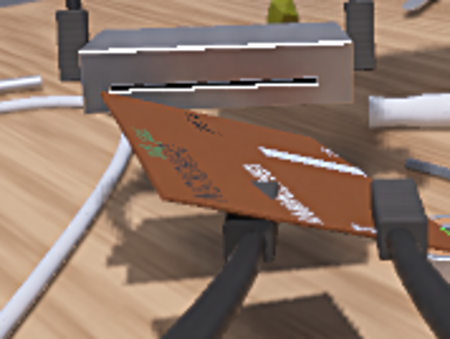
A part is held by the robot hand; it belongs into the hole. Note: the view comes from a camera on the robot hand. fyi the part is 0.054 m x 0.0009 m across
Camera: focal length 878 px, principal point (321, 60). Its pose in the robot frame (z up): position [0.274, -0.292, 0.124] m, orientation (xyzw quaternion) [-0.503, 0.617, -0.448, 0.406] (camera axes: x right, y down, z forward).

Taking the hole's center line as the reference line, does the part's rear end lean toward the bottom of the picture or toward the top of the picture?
up

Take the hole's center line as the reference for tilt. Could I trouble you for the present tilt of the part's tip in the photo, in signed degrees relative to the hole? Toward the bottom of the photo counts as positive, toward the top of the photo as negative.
+2°

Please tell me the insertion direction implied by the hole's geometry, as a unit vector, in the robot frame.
[0.99, -0.07, -0.09]

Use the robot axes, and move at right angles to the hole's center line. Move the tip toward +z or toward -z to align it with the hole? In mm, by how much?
+z, 4.2 mm

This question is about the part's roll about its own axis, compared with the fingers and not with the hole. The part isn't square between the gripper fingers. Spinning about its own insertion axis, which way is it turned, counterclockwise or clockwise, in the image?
clockwise

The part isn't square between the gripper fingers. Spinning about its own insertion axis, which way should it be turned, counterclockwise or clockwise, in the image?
counterclockwise

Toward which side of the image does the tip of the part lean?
Left

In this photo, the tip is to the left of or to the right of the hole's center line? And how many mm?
left, 0.9 mm

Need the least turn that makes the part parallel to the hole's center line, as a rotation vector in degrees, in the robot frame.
[-1, -1, -14]

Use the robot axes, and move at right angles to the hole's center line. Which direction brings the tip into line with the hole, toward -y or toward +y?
-y

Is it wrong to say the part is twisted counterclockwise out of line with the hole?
Yes

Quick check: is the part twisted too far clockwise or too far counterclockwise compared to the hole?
clockwise

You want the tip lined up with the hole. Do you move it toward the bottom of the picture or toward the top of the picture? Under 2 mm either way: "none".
up

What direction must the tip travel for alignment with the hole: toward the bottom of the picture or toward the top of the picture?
up

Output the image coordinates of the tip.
(210, 116)

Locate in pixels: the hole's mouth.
(215, 84)

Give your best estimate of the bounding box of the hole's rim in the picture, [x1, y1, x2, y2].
[114, 78, 314, 91]

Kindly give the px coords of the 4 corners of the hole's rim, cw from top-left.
(114, 86), (314, 78), (314, 83), (114, 91)

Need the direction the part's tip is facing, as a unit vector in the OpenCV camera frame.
[-0.34, -0.14, 0.93]

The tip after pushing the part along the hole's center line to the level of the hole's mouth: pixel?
(212, 100)
